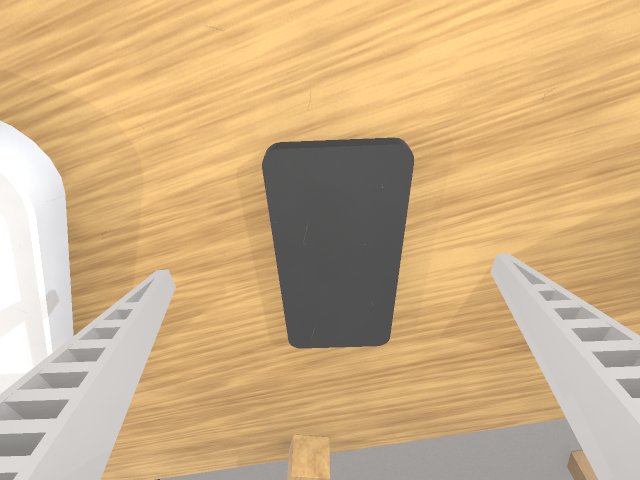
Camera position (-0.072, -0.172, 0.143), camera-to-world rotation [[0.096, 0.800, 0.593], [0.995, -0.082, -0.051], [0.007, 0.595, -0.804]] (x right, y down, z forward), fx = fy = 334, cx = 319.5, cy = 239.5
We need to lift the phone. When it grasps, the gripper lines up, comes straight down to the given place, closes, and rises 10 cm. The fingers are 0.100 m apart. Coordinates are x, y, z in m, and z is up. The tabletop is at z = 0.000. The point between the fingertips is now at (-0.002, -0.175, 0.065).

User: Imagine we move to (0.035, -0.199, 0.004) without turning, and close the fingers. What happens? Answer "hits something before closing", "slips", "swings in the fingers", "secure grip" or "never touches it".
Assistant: hits something before closing

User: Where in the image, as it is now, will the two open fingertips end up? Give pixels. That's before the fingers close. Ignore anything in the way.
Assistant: (193, 255) and (382, 246)
